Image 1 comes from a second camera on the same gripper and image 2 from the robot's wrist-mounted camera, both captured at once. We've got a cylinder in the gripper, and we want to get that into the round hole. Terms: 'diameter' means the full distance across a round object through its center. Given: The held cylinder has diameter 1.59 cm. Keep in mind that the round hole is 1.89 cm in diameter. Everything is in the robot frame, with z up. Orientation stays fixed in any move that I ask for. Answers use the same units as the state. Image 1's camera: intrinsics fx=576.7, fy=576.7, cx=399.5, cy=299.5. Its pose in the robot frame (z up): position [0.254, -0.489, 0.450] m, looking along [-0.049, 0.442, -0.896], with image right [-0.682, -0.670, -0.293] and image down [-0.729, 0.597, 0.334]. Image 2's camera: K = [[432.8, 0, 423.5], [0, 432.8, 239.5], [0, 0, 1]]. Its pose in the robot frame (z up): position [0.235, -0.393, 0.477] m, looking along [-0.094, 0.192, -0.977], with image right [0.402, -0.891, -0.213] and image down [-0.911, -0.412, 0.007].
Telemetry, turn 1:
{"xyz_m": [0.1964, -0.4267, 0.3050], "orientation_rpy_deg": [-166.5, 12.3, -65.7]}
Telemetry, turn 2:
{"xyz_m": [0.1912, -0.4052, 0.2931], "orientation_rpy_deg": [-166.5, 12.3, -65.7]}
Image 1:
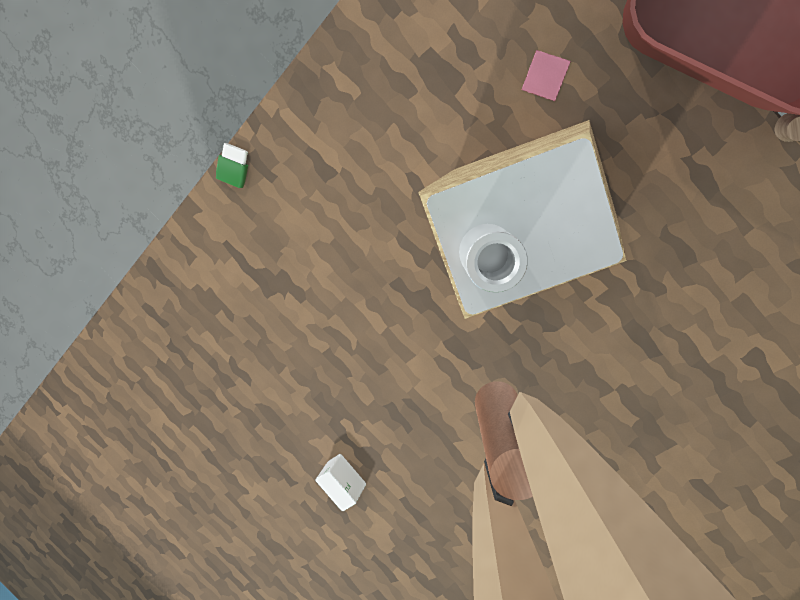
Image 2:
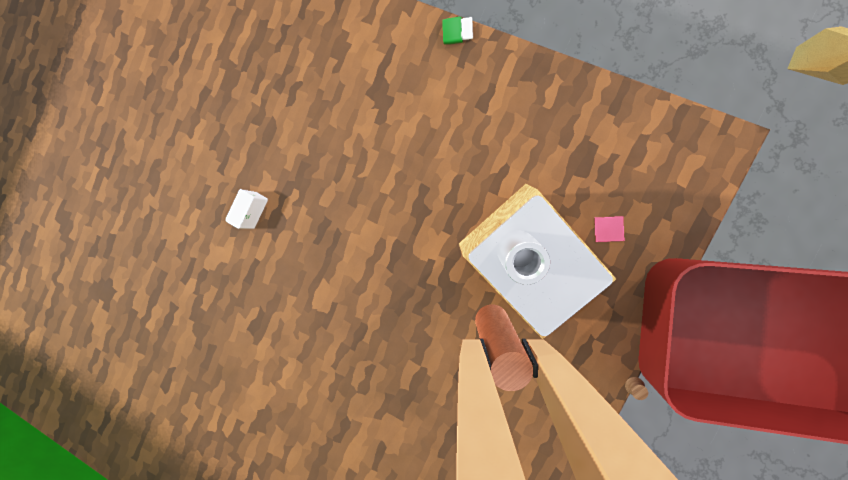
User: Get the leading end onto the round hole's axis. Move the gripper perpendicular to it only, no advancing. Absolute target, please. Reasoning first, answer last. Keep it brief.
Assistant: Now at [0.1912, -0.4052, 0.2931]
Move by [0.0171, -0.0332, -0.0077]
x: 0.1912 + 0.0171 = 0.2083
y: -0.4052 - 0.0332 = -0.4384
z: 0.2931 - 0.0077 = 0.2854
=> [0.2083, -0.4384, 0.2854]
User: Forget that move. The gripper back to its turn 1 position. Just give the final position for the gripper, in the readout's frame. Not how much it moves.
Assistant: [0.1964, -0.4267, 0.3050]
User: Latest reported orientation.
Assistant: [-166.5, 12.3, -65.7]
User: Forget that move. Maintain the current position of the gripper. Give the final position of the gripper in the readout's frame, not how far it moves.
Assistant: [0.1912, -0.4052, 0.2931]
